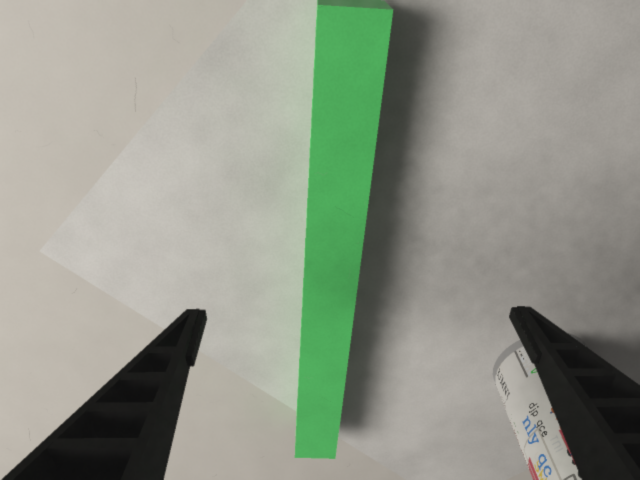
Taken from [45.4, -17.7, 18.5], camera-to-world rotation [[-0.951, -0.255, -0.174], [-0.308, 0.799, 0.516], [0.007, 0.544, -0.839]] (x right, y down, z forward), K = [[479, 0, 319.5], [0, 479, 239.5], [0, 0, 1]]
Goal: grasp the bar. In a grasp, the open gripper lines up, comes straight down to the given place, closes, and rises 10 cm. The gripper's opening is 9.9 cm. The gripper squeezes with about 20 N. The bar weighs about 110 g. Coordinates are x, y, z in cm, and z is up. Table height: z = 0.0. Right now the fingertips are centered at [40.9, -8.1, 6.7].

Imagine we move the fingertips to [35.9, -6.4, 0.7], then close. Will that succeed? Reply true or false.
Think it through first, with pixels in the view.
Open fingertips: [329, 279] and [540, 277]
Their height above the table: 0.7 cm
Way in: a finger hits the bar at [329, 303].
Answer: false
